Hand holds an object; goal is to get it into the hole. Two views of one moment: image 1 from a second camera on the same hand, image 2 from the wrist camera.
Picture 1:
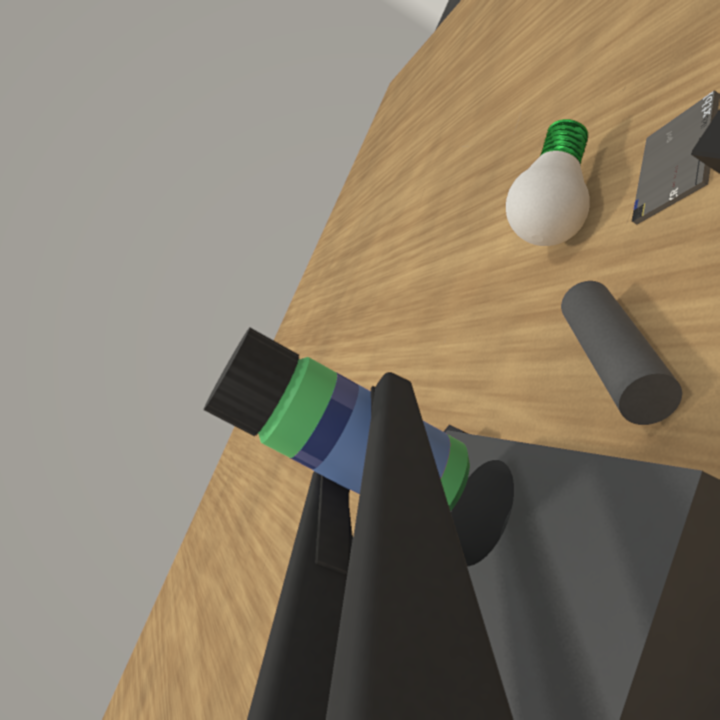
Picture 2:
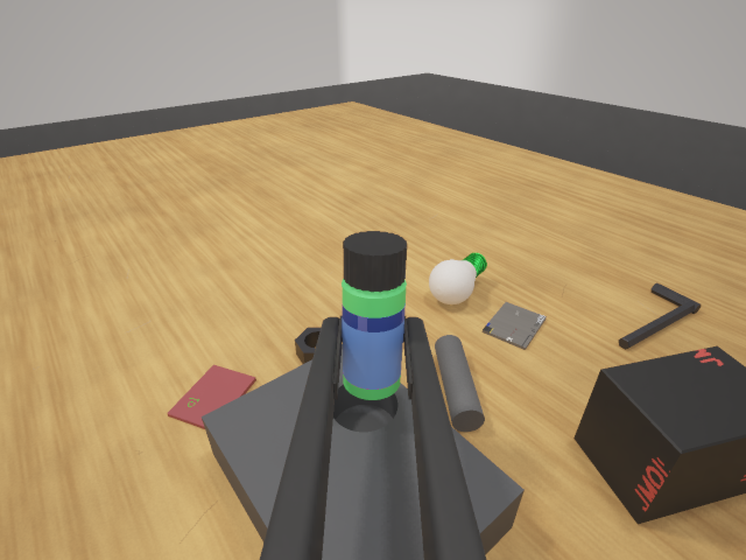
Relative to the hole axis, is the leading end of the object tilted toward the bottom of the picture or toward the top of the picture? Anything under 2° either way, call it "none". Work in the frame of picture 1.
down

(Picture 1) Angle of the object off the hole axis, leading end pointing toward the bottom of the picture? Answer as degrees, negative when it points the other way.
4

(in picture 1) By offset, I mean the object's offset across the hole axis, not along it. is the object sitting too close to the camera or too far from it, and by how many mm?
too close to the camera, 1.9 mm

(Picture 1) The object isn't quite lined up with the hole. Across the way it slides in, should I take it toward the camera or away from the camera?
away

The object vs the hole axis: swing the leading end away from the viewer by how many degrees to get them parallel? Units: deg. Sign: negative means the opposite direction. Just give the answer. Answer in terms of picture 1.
4

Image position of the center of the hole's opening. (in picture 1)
[479, 511]

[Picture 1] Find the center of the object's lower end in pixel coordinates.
[447, 487]

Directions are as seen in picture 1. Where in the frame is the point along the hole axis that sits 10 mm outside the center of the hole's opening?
[443, 496]

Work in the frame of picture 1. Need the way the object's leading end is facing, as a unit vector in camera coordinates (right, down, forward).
[0.85, 0.48, 0.20]

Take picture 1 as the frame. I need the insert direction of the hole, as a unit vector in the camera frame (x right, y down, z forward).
[0.87, 0.42, 0.27]

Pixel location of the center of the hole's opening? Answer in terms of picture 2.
[363, 403]

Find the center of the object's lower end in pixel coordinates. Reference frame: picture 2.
[371, 384]

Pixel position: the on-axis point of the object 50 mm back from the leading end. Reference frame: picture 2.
[374, 261]

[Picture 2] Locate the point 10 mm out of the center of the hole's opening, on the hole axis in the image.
[363, 385]

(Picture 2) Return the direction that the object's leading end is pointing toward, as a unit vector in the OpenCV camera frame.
[-0.02, 0.89, 0.46]

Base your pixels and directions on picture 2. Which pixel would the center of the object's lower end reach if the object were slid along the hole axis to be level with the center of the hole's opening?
[371, 404]

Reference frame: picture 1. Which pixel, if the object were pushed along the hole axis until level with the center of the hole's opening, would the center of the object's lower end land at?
[486, 504]
